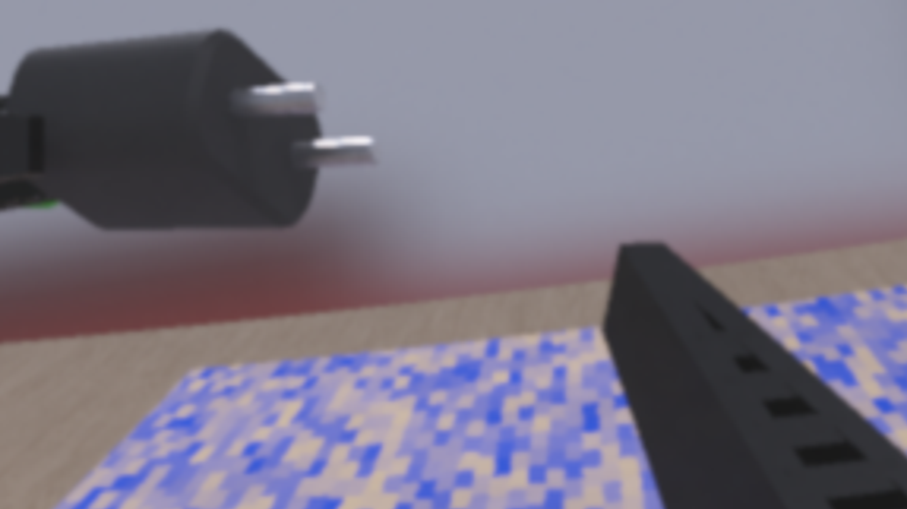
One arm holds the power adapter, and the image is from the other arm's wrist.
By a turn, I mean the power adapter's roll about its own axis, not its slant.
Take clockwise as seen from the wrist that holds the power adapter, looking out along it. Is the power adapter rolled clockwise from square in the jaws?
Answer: no
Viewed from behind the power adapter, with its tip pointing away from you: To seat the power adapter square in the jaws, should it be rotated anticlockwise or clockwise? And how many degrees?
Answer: clockwise, 25°
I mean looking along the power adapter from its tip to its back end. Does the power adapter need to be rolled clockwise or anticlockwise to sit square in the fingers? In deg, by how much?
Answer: anticlockwise, 25°
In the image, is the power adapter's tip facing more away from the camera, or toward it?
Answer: toward
